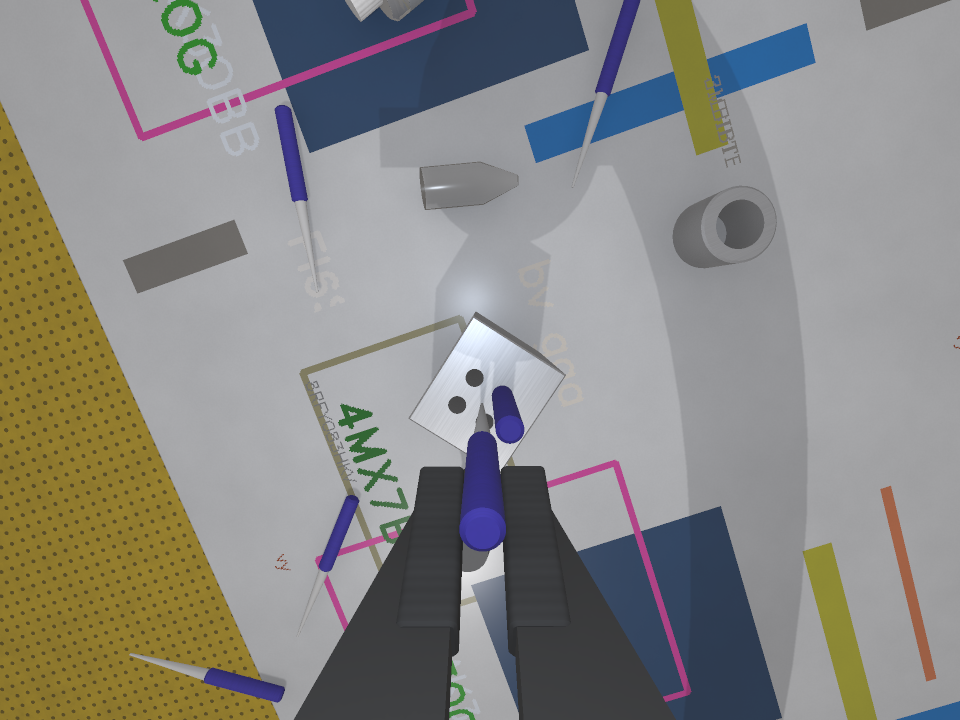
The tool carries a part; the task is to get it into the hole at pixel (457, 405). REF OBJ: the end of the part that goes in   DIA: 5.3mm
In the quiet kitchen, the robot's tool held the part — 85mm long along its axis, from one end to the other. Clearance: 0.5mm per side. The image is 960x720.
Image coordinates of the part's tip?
(481, 404)
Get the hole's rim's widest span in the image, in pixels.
18 px
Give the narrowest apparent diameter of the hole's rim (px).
18 px
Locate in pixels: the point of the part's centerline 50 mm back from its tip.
(482, 454)
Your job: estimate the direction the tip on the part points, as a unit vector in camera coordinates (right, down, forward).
[0.00, -0.13, 0.99]
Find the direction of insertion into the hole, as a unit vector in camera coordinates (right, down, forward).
[0.00, -0.13, 0.99]
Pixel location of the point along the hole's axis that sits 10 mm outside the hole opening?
(455, 412)
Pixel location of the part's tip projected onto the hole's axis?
(457, 405)
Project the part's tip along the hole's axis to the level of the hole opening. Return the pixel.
(481, 404)
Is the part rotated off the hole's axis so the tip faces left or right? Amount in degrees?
0°
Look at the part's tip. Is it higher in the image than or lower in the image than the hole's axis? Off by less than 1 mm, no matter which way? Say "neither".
neither
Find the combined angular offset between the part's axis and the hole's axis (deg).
0°
